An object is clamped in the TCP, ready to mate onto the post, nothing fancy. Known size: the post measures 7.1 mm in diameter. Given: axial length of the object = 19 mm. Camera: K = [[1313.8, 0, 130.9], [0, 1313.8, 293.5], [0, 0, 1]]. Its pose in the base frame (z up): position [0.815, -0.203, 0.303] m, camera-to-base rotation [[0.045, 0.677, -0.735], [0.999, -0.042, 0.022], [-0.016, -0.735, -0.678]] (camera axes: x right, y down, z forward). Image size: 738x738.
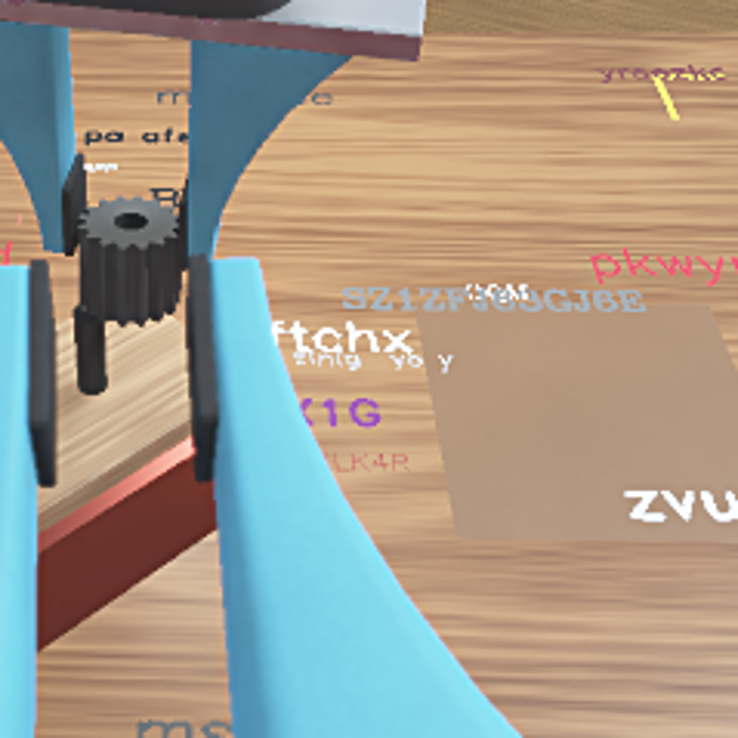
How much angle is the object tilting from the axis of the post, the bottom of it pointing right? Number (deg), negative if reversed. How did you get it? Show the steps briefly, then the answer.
Bottom at [129, 298]
10 mm back along its center line: [130, 259]
If it were straight, that would be at [129, 263]
The difference has a component of 1.6 px right
At about 4.7 px/mm, that's 1.6 / 4.7 = 0.3 mm
Its top leans asin(0.3 / 10) = 2° that way, so its bottom points left
Answer: -2
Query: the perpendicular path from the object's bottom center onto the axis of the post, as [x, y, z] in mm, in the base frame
[-2.4, -9.1, 0.0]
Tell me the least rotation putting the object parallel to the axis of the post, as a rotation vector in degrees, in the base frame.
[2, 9, 0]
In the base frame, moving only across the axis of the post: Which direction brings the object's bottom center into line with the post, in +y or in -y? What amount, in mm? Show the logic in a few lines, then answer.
Move right ≈ -9.1 mm, along [0.01, 1.00, 0.00]
Move away from the camera ≈ 2.3 mm, along [-1.00, 0.01, 0.00]
y: -9.1 × 1.0 + 2.3 × 0.01 = -9.1 mm
Answer: 9.1 mm -y
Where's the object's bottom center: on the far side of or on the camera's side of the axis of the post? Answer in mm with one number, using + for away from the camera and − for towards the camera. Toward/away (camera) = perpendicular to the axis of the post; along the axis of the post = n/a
-2.3
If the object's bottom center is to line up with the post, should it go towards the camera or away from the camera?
Away
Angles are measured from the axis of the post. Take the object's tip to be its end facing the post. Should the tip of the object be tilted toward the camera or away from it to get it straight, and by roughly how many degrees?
Away from the camera, 9°
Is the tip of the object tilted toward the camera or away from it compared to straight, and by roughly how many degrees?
Toward the camera, 9°
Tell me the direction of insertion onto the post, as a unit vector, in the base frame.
[0.00, 0.00, -1.00]
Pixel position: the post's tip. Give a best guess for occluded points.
[88, 306]
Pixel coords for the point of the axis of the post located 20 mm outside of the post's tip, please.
[84, 237]
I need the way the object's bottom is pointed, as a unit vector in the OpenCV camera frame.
[-0.01, 0.83, 0.55]
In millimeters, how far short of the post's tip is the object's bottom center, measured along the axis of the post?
4.1 mm
